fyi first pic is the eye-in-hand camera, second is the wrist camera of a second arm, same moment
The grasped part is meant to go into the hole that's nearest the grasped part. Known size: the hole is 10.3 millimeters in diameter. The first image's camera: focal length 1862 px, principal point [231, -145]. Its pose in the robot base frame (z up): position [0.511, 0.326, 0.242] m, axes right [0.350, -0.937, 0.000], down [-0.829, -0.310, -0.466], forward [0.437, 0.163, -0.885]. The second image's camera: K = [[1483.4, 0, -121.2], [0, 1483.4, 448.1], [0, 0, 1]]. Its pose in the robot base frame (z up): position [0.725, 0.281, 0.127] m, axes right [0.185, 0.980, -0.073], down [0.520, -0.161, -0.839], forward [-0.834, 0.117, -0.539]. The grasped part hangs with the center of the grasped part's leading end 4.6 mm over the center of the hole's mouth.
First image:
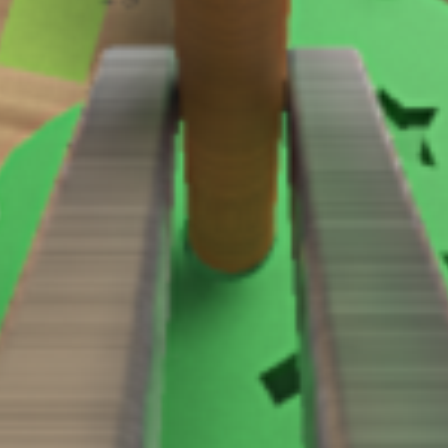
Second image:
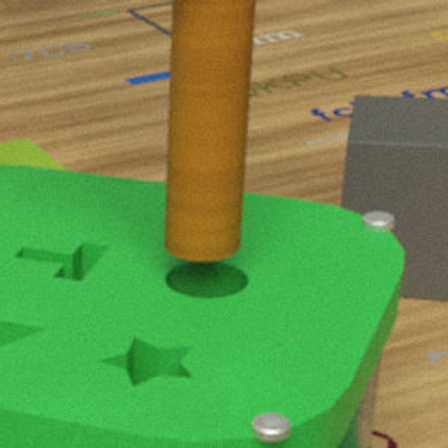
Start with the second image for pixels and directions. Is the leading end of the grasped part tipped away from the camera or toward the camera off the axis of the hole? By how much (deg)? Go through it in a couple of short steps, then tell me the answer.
If it were straight, the grasped part would be seen about 65° from end-on
It's seen about 65° from end-on
Its rear end leans 65 - 65 = 0°
Answer: 0°

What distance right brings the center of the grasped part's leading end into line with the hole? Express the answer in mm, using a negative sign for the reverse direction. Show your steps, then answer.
Leading end at [201, 244], hole at [206, 279]
Gap along the axis ≈ 4.6 mm
Pushed straight in, it lands at [200, 278]
Its miss has a component of 6.2 px left
Scale that way ≈ 8.13 px/mm
Offset = 6.2 / 8.13 = 0.8 mm
Answer: +0.8
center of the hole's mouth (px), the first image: [228, 234]
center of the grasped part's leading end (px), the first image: [231, 229]
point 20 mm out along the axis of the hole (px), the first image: [228, 178]
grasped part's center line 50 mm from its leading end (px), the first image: [231, 58]
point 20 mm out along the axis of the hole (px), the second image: [214, 127]
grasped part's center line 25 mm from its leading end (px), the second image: [211, 46]
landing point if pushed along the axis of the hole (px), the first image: [231, 242]
